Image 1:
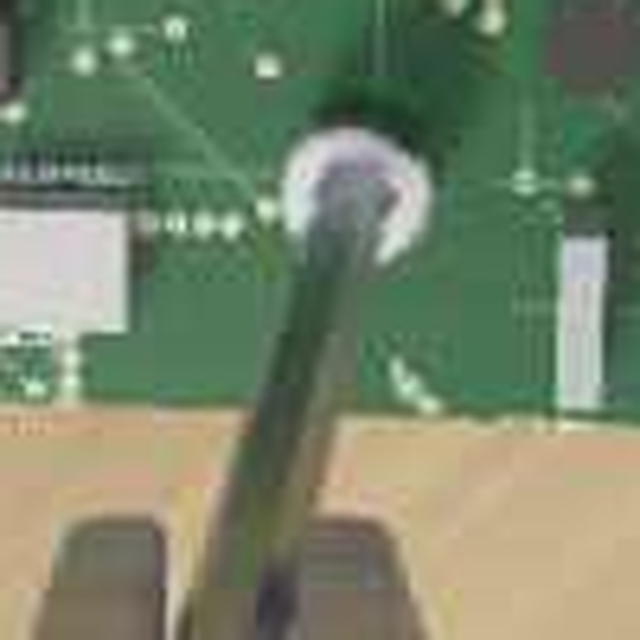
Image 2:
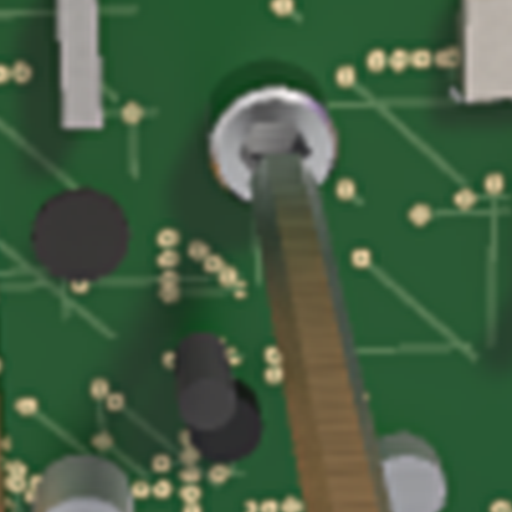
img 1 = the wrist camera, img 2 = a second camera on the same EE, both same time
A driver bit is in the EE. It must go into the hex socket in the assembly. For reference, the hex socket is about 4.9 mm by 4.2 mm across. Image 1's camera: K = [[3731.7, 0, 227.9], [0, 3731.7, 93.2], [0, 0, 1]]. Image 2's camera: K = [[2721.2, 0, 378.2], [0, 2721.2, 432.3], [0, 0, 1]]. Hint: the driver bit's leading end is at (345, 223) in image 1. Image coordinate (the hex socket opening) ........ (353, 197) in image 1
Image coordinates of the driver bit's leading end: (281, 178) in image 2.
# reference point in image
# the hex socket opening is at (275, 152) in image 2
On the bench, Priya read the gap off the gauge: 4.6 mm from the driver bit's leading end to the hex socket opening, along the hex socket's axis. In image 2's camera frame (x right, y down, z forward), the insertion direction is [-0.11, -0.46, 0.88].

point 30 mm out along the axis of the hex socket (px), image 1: (303, 387)
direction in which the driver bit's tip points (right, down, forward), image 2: [-0.11, -0.47, 0.88]
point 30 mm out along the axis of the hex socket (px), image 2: (316, 353)
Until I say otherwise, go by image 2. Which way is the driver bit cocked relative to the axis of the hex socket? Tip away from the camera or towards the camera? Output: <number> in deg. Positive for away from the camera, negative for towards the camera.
-1
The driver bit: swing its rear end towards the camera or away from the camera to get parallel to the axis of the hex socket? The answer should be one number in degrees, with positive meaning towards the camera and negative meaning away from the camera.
1
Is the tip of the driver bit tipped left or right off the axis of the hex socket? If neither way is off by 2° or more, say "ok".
ok
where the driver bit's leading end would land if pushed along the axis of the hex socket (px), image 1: (352, 197)
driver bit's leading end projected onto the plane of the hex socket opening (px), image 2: (276, 151)
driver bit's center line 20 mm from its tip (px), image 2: (309, 315)
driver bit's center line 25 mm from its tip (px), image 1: (302, 379)
